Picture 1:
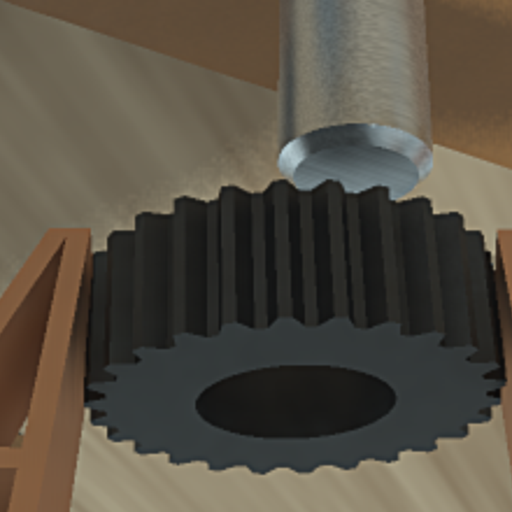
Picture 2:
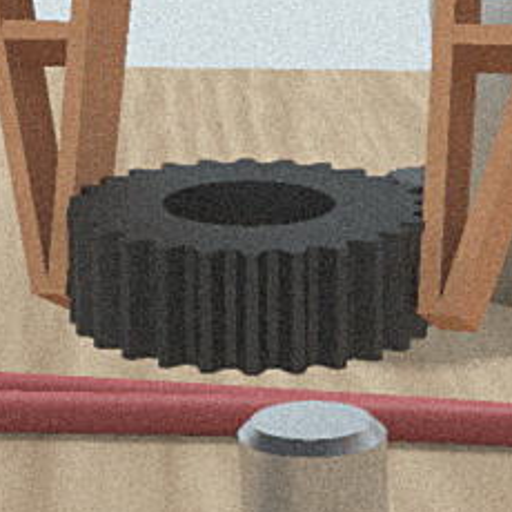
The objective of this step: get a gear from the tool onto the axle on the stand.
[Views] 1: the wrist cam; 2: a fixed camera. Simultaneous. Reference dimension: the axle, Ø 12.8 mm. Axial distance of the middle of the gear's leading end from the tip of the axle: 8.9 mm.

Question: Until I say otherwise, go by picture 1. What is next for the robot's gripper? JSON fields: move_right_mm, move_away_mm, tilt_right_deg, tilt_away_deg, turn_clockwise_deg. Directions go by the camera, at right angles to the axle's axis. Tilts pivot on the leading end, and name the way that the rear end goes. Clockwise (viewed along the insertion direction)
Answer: {"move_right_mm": 5.3, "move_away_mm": 0.5, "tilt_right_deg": -2, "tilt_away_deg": -1, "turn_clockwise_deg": 0}
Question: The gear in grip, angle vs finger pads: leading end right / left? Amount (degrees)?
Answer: 2° left
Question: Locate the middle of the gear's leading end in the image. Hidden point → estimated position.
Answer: (290, 275)
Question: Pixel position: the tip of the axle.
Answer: (356, 177)
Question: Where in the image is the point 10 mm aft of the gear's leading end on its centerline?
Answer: (295, 400)
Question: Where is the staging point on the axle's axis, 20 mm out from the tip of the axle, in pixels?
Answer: (362, 416)
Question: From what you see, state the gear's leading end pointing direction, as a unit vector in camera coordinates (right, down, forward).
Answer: [-0.03, -0.79, 0.61]
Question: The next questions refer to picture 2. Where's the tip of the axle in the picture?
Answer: (311, 419)
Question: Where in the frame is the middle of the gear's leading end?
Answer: (249, 316)
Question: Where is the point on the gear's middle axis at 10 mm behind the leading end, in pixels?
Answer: (248, 206)
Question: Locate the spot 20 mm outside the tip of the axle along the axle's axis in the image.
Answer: (302, 196)
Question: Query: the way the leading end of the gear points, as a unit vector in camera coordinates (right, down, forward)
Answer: [0.03, 0.98, 0.19]
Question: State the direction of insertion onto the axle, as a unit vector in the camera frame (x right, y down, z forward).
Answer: [0.06, 0.99, 0.16]
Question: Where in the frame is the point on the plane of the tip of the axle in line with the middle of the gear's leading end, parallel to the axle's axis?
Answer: (253, 414)
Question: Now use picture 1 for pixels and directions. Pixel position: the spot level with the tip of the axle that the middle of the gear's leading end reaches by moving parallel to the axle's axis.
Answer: (290, 174)
